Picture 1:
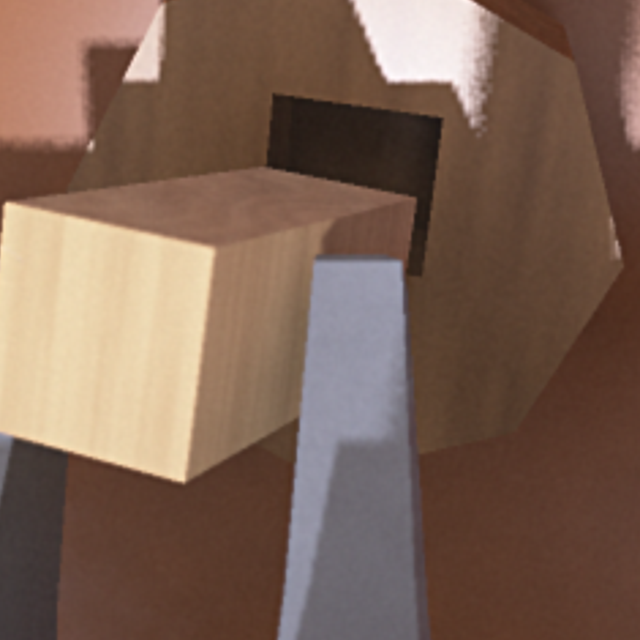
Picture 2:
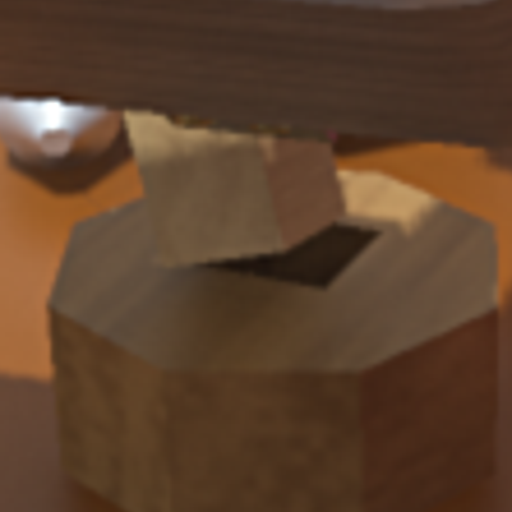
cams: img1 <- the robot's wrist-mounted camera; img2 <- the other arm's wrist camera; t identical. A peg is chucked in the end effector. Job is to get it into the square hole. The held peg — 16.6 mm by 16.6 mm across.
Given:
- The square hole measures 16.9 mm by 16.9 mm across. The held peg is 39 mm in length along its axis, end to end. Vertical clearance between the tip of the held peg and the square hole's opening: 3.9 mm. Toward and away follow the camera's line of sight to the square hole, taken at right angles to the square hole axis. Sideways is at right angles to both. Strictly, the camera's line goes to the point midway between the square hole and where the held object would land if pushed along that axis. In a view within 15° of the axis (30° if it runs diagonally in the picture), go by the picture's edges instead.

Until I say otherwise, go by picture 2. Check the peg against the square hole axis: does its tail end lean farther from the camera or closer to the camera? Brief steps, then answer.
If it were straight, the peg would be seen about 64° from end-on
It's seen about 80° from end-on
Its tail end leans 80 - 64 = 16° farther from the camera, so its tip points closer to the camera
Answer: farther
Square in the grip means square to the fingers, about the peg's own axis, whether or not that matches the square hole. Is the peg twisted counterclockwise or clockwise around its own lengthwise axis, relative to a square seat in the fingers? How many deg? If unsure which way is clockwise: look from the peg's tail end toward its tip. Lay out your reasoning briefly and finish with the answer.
Across its tip, its midline runs from [197, 249] to [317, 231]
Square in the fingers, that would run from [193, 252] to [321, 229]
So it's rolled about 9° clockwise
Answer: clockwise, 9°
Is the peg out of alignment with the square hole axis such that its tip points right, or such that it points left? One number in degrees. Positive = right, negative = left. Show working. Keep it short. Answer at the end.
Tip at [256, 240]
10 mm back along its center line: [236, 159]
If it were straight, that would be at [253, 163]
The difference has a component of 17.3 px left
At about 8.54 px/mm, that's 17.3 / 8.54 = 2.0 mm
Its tail end leans asin(2.0 / 10) = 12° that way, so its tip points right
Answer: 12
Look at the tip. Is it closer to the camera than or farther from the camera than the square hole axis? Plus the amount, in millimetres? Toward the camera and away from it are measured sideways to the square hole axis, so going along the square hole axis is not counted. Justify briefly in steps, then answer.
Picture 2: tip at [256, 240], square hole at [290, 247]
Picture 1: tip at [327, 264], square hole at [349, 187]
Let g be the gap along the axis, d the offset away from picture 2's camera, and s the offset to the right in picture 2
s ≈ -4.1 mm
In picture 2 it looks 1.0 mm out along the axis: 0.9 g + 0.44 d = 1.0
In picture 1 it looks 7.9 mm out along the axis: 0.3 g - 0.71 d - 0.64 s = 7.9
Solving: g = 3.9 mm, d = -5.8 mm
Answer: closer, 5.8 mm
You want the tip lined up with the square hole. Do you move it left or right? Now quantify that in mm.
right, 4.1 mm
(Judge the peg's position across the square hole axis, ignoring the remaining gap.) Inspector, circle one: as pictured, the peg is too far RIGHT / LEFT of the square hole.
Left
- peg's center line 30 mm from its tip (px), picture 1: [166, 317]
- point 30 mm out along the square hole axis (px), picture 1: [305, 294]
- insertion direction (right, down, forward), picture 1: [-0.01, -0.30, 0.96]
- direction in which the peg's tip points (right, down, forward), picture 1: [0.27, -0.09, 0.96]
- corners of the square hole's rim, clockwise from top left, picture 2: [196, 264], [260, 208], [383, 231], [323, 289]
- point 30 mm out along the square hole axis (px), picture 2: [283, 16]
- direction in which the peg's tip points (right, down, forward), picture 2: [0.23, 0.95, 0.22]
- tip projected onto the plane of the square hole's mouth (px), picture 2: [257, 270]
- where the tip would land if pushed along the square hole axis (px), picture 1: [332, 251]
